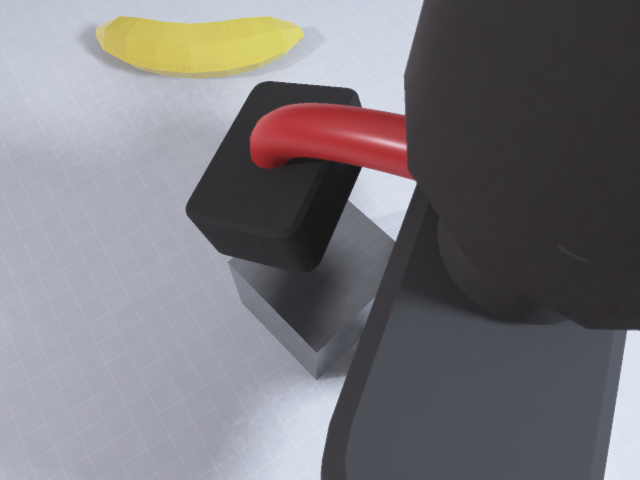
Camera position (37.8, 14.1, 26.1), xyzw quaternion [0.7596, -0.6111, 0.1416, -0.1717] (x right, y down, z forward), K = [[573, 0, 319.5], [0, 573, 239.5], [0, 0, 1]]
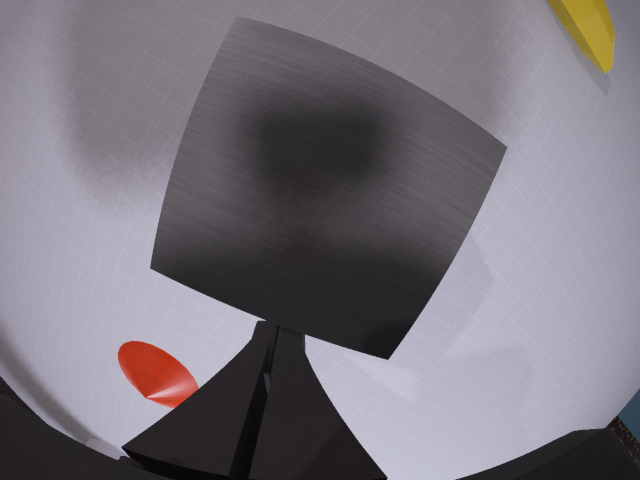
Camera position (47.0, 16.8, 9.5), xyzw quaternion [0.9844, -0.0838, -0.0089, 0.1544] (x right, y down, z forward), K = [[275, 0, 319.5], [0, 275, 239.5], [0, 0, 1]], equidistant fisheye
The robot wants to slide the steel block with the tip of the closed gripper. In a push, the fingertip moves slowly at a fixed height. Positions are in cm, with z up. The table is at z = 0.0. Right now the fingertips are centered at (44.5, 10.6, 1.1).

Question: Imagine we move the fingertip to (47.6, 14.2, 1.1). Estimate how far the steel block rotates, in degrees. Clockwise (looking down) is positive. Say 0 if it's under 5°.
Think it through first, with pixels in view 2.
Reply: The push goes from (281, 336) to (350, 232).
In view 2, it goes mostly up.
The center of mass is at (320, 187). Projected to the push's height, it's at (320, 182).
The push's line passes right of the center of mass.
Pushing up, right of the center of mass, turns it counterclockwise.
Answer: -28
